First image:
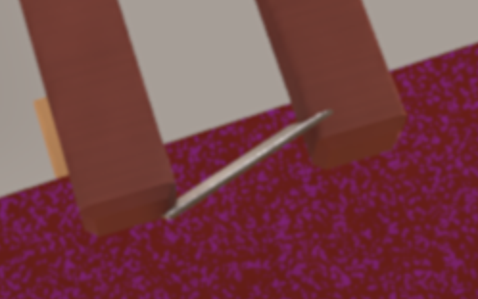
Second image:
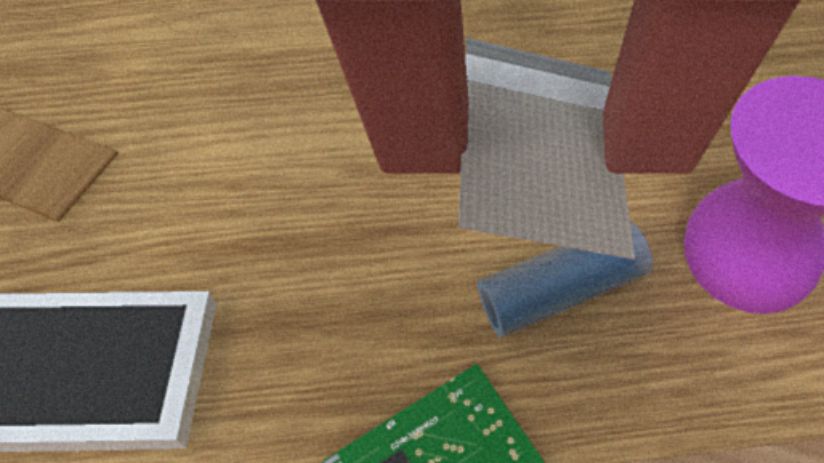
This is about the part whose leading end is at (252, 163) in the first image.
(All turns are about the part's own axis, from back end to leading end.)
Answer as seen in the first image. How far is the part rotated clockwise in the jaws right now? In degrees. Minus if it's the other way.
-17
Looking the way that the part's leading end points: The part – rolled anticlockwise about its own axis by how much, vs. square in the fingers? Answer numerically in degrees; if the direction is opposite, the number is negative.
-17
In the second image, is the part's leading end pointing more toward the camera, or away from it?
Away
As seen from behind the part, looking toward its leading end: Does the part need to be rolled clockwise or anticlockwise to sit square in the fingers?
Anticlockwise
